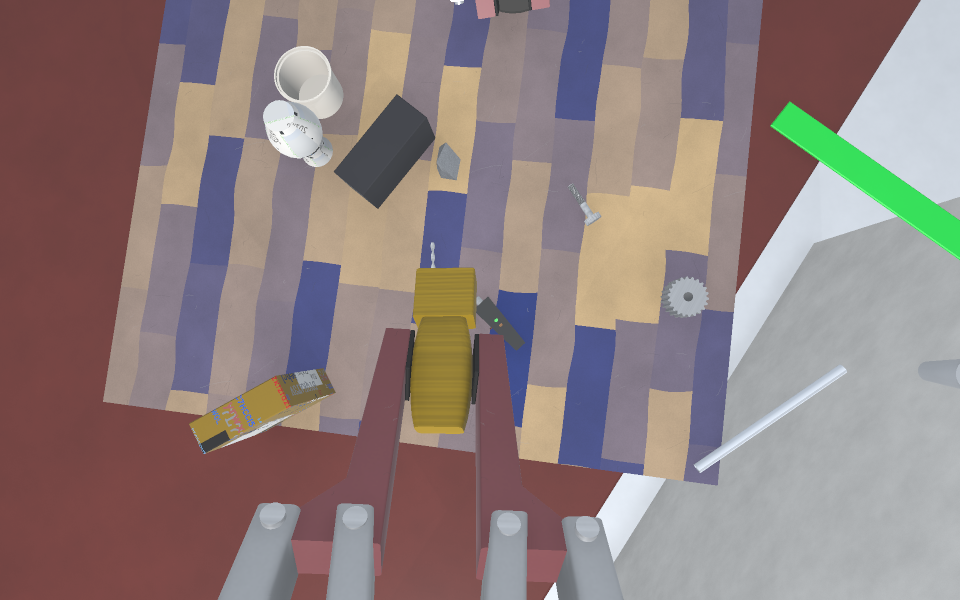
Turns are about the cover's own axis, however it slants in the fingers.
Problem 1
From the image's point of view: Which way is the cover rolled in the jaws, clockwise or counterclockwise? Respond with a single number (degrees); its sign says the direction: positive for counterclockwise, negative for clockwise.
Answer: +8
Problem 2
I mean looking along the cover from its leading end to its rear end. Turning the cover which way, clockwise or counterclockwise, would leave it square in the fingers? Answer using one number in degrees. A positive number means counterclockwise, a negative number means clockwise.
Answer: +8
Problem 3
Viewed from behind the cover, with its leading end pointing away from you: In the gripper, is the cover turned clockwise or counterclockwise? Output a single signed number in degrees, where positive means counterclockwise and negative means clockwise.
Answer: +8
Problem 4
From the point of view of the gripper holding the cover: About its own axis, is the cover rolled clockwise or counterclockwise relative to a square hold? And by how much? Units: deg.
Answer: counterclockwise, 8°
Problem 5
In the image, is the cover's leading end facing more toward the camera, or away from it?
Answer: away
